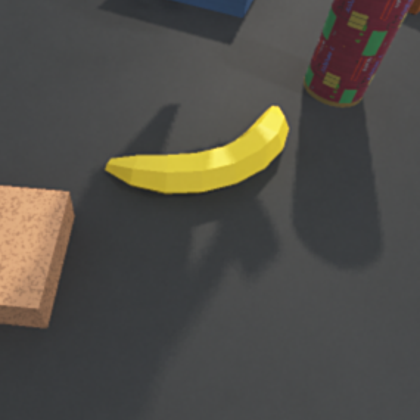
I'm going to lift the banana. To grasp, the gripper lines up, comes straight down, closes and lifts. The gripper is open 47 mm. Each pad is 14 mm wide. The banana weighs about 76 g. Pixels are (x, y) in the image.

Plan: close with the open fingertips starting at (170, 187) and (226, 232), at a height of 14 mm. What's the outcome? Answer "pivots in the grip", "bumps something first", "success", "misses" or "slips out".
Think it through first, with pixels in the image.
Way in: a finger hits the banana at (176, 172).
Answer: bumps something first
